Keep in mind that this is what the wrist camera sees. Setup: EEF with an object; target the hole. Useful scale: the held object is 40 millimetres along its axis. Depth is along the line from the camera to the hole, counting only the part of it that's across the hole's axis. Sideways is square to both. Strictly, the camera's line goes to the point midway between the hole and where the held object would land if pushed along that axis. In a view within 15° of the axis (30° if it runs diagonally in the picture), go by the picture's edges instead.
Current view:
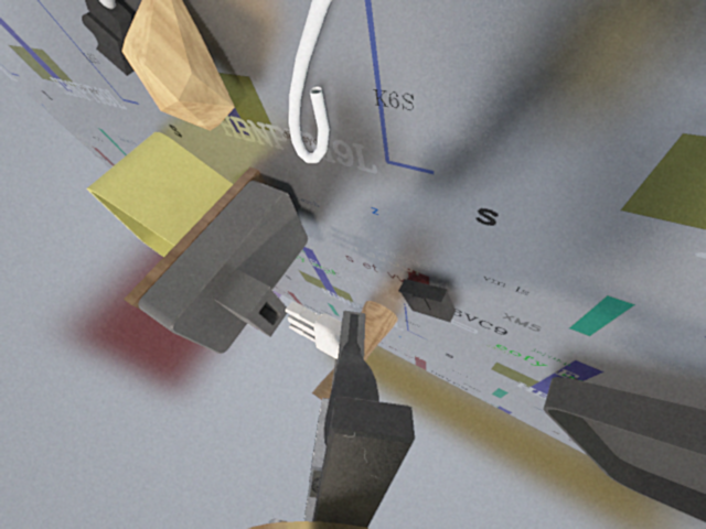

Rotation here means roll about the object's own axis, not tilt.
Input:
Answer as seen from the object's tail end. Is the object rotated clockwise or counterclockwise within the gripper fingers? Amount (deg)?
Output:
Counterclockwise, 13°
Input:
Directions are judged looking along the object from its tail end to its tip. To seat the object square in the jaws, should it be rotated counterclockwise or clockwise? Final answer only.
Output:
Clockwise
